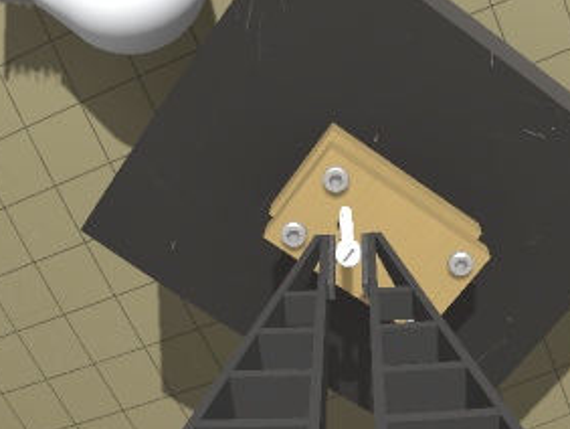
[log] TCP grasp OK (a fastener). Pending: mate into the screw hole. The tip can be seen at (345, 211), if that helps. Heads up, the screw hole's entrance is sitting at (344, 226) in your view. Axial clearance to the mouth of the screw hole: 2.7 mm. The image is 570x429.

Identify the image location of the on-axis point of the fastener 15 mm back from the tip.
(347, 237)
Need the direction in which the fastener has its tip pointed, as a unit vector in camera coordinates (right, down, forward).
[-0.06, -0.28, 0.96]
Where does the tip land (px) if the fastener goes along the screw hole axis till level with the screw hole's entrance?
(345, 207)
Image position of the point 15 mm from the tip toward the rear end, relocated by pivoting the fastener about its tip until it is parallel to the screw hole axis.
(344, 236)
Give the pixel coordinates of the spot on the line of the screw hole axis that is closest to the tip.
(344, 230)
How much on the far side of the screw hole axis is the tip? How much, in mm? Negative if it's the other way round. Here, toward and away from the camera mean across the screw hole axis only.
-5.1
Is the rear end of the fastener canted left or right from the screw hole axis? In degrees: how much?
2 degrees right
